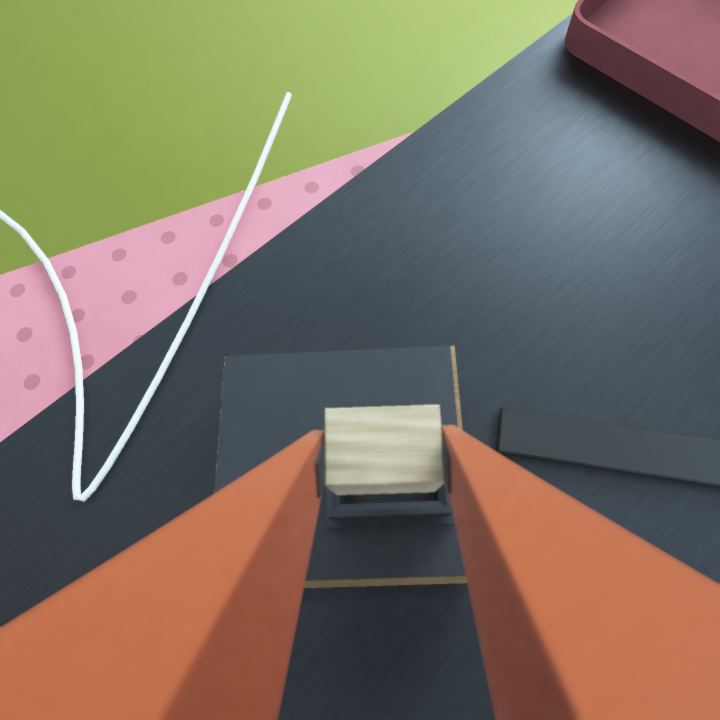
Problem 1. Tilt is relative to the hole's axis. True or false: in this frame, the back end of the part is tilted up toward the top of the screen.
False
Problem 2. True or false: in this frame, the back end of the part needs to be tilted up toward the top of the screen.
True
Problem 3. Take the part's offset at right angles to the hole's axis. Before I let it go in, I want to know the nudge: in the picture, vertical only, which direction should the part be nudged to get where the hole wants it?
Up
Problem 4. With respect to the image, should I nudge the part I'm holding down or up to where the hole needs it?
up
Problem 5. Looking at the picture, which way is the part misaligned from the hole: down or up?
Down
